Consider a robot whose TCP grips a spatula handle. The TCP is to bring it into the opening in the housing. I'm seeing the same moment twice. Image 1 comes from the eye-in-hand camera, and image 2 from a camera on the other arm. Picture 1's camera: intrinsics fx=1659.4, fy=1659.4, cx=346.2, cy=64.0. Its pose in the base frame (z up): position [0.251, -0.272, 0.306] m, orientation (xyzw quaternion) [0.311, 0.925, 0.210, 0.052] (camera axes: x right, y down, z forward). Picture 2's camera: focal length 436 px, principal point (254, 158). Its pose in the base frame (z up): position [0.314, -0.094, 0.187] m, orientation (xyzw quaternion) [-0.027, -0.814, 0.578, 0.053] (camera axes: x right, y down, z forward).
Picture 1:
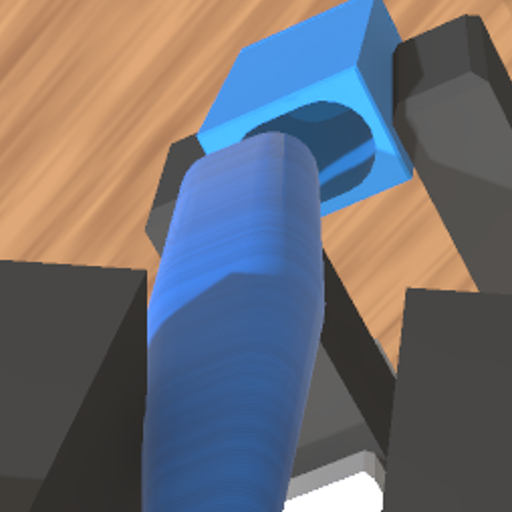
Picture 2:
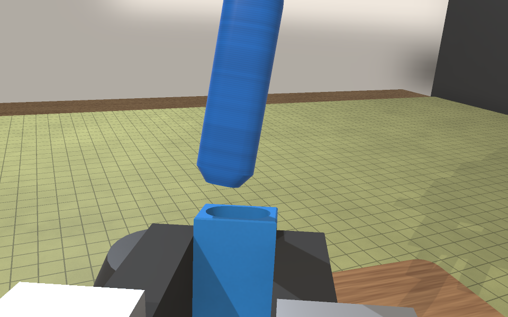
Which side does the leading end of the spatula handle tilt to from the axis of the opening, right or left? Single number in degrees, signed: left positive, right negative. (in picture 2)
8

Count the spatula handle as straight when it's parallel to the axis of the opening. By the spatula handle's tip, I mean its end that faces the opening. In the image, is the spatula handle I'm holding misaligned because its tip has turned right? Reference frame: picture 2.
No

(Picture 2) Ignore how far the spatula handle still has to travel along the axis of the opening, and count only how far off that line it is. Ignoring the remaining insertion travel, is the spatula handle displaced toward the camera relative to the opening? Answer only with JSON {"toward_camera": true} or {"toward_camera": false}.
{"toward_camera": false}

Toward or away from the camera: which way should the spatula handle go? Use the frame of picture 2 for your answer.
Toward the camera

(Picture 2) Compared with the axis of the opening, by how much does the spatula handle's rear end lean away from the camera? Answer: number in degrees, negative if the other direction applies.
1

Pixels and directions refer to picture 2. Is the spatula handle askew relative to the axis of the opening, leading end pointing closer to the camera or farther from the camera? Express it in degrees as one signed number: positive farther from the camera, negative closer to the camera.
-1

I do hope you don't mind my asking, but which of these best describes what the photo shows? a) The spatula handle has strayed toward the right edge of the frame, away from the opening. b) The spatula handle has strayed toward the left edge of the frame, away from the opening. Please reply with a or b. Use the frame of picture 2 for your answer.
b

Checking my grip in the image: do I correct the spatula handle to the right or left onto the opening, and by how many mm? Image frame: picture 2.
Right, 4 mm

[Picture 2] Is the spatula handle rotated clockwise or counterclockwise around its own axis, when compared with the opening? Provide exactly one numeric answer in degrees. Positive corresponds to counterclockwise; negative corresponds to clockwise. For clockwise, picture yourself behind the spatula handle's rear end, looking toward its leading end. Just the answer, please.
-4

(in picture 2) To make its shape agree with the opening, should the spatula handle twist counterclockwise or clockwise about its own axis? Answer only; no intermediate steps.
counterclockwise

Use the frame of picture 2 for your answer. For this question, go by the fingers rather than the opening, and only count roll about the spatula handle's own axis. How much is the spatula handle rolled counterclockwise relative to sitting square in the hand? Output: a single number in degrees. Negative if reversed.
24
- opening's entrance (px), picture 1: (303, 158)
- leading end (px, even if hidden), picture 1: (250, 176)
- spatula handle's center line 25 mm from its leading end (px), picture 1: (243, 240)
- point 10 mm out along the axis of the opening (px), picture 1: (294, 188)
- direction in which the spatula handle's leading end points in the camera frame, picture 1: [-0.03, -0.18, 0.98]
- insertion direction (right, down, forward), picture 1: [0.08, -0.28, 0.96]
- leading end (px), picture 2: (222, 183)
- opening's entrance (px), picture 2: (238, 212)
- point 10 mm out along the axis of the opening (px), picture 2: (239, 175)
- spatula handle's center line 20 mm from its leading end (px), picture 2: (235, 110)
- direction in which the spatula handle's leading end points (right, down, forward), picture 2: [-0.17, 0.98, 0.11]
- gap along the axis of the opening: 7 mm
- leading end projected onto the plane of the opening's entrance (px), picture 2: (221, 208)
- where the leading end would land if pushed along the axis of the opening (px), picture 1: (258, 155)

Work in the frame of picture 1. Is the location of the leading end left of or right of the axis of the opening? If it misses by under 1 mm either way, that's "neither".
left
